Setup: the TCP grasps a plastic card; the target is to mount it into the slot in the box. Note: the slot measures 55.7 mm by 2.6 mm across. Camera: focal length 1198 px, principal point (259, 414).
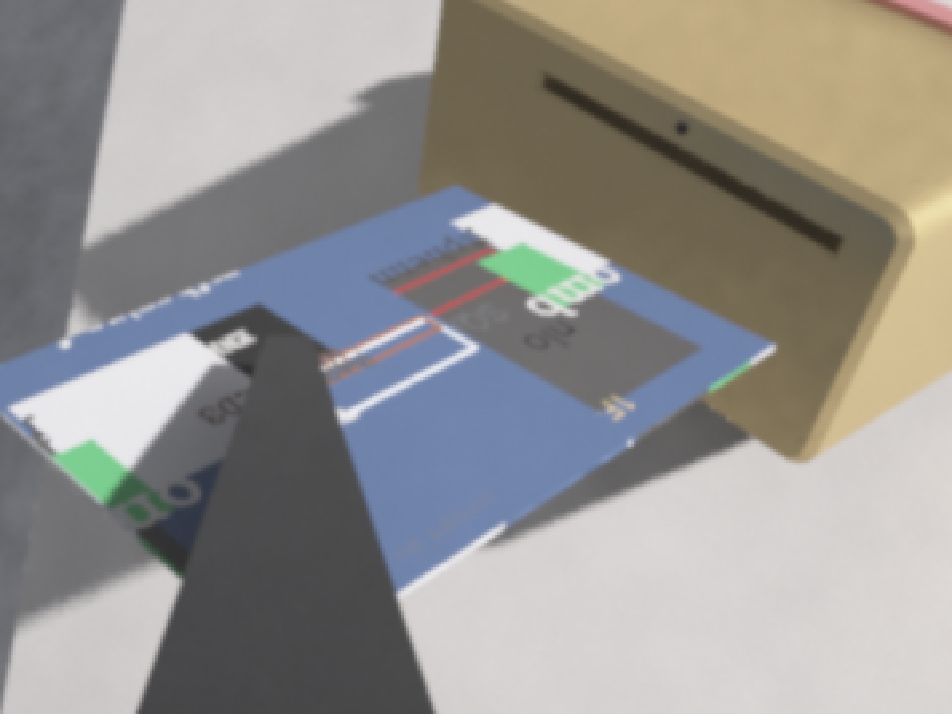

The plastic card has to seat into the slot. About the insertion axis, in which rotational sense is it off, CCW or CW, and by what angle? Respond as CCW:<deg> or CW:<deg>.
CCW:3

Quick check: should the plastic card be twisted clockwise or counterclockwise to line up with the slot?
clockwise

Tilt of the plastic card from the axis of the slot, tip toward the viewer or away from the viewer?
Away

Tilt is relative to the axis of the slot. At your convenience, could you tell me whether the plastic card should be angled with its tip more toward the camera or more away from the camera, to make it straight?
Toward

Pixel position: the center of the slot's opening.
(674, 156)

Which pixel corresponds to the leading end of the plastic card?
(601, 260)

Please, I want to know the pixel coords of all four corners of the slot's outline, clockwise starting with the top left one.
(541, 73), (839, 239), (832, 255), (538, 88)

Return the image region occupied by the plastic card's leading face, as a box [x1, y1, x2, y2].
[462, 188, 766, 345]

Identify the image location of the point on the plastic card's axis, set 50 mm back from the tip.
(353, 383)

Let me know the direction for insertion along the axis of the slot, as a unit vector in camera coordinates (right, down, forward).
[0.82, -0.38, 0.43]

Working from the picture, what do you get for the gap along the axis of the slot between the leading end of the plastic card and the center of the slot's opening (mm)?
20.5 mm

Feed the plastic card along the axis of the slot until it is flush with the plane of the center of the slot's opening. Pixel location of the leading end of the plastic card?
(697, 215)

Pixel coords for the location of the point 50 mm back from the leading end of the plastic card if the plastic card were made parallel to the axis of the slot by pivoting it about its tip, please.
(318, 391)
